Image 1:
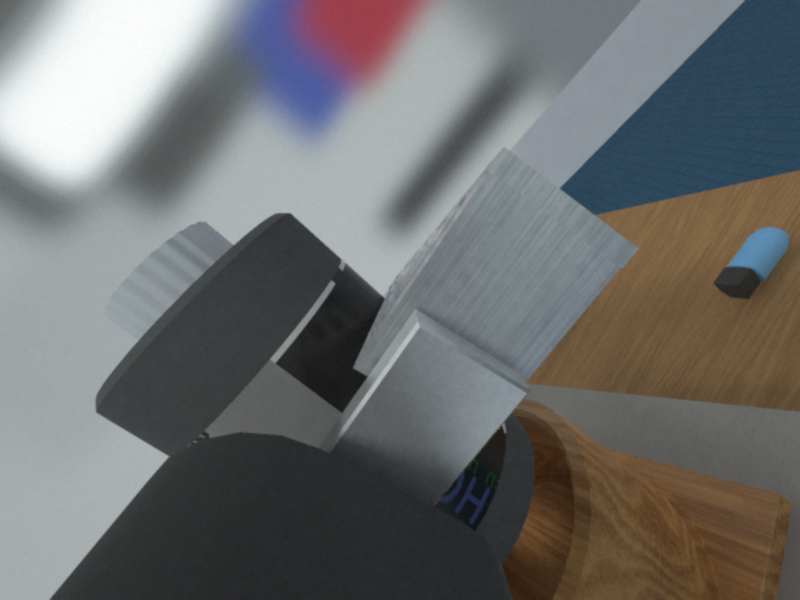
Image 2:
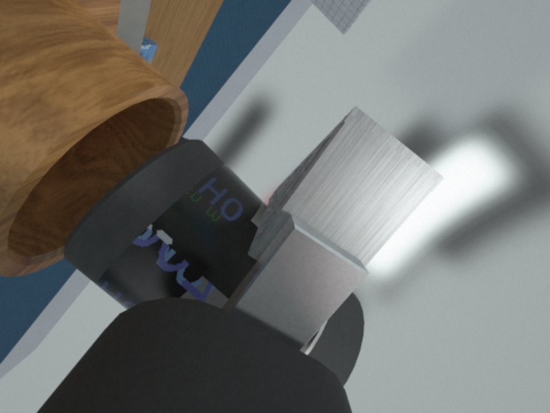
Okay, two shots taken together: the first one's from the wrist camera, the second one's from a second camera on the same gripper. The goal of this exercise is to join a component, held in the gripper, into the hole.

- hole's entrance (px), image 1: [476, 511]
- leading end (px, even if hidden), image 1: [453, 490]
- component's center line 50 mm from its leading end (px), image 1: [342, 406]
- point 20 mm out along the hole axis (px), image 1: [430, 483]
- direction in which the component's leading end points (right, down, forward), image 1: [0.71, 0.65, 0.28]
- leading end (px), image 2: [140, 194]
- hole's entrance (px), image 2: [115, 180]
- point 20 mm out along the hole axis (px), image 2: [159, 212]
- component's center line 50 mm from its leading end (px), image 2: [230, 275]
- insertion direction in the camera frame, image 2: [-0.77, -0.62, -0.18]
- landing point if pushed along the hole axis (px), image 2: [120, 179]
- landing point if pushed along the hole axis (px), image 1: [473, 503]
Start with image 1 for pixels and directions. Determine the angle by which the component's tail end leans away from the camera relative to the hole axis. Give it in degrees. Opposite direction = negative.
-5
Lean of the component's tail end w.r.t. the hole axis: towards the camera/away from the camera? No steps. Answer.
towards
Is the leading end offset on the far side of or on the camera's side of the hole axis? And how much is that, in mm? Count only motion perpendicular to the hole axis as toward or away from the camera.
far side, 2.7 mm
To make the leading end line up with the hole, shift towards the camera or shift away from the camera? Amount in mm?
towards, 2.7 mm
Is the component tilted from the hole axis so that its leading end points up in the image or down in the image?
down
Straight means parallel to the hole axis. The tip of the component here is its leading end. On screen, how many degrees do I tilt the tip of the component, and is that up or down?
4°, up
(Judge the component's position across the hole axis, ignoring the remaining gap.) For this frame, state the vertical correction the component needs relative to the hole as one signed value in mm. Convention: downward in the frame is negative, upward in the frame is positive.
-1.8 mm
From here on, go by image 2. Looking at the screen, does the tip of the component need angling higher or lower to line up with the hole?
Lower
